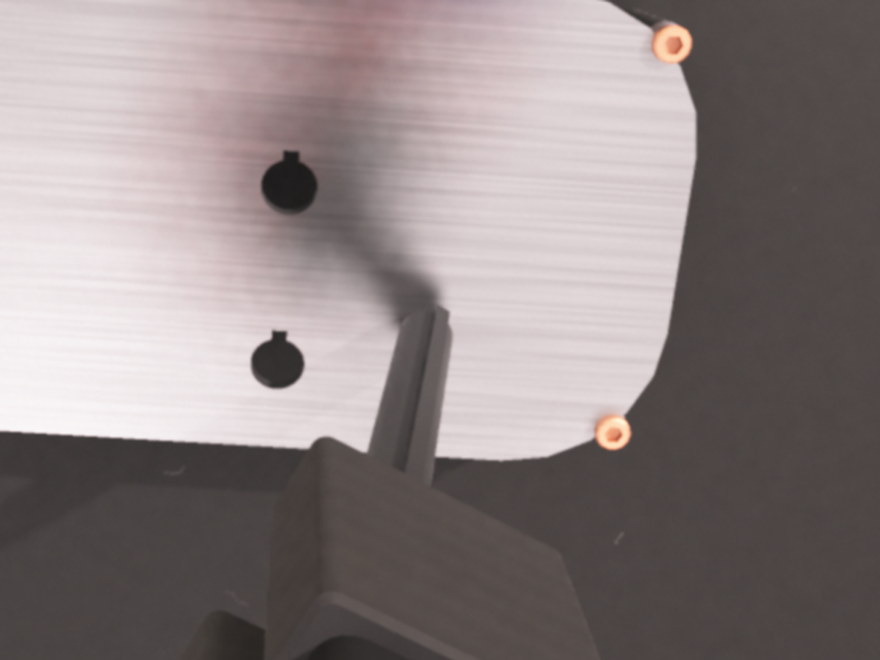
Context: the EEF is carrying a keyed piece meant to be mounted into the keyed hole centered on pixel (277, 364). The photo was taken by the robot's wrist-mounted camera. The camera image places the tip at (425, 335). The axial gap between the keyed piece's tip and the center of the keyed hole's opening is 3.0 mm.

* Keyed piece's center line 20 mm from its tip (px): (411, 405)
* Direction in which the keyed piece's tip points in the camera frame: [0.17, -0.29, 0.94]
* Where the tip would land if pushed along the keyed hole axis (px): (423, 326)
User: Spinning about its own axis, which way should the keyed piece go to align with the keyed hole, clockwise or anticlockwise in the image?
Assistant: It should go anticlockwise.
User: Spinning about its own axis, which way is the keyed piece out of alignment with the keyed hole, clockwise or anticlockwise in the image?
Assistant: It's out clockwise.
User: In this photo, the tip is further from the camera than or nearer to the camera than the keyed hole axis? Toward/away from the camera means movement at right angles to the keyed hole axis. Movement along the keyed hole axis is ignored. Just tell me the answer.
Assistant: Nearer
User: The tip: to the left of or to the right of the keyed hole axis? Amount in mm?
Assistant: 19.9 mm right
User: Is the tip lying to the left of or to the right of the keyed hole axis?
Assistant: Right
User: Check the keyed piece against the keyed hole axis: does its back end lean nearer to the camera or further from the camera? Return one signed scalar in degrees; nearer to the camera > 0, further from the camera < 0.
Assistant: -1
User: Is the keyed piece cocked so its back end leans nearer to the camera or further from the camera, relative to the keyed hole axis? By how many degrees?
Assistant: 1° further
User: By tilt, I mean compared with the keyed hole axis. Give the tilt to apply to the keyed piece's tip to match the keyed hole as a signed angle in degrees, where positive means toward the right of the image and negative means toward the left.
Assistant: -11°
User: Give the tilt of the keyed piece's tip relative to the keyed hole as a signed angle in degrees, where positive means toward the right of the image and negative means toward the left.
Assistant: +11°
